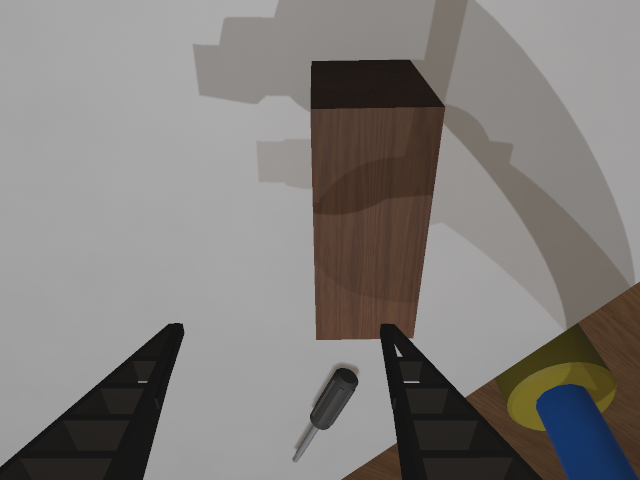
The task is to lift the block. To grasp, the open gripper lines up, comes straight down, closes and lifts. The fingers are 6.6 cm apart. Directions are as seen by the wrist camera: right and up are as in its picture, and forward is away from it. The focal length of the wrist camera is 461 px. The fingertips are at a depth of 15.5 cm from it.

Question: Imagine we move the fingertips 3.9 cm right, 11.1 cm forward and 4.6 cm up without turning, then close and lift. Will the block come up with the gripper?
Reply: Yes.

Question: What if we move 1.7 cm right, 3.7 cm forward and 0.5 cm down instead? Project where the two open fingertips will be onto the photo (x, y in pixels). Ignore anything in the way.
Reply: (250, 322) and (409, 323)

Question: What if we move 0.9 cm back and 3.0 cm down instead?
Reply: (175, 428) and (383, 428)
